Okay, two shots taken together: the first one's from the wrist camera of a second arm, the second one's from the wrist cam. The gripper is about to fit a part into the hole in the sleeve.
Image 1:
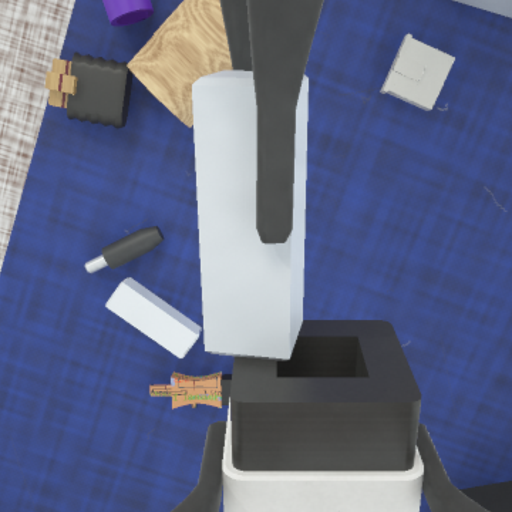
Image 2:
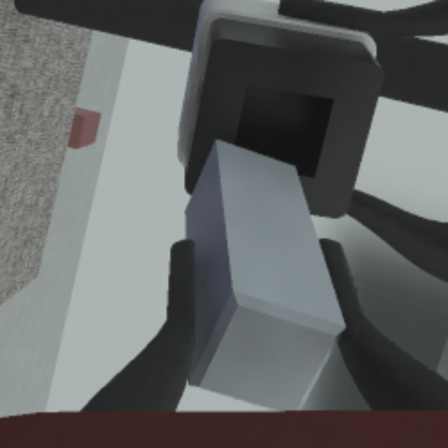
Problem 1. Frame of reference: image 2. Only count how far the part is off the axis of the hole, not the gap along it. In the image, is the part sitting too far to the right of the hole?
No
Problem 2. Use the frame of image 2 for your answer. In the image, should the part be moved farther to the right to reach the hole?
Yes
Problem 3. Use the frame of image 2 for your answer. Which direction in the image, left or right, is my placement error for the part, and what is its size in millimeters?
Left, 8 mm
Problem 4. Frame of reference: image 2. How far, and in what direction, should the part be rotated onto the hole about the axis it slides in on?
11 degrees counterclockwise
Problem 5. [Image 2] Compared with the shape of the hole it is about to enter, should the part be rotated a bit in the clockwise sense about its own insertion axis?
No
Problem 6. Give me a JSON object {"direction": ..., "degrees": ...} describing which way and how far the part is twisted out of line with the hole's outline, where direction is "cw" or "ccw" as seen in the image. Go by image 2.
{"direction": "cw", "degrees": 11}
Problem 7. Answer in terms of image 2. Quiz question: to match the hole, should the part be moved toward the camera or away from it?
Toward it
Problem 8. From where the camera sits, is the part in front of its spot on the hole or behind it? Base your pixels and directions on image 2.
behind
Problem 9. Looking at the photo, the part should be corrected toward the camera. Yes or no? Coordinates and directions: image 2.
Yes
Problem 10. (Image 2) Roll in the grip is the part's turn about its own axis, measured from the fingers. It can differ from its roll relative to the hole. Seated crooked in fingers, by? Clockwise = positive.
+21°
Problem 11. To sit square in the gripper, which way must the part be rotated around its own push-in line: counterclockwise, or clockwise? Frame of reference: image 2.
It must be rotated counterclockwise, by 21 degrees.
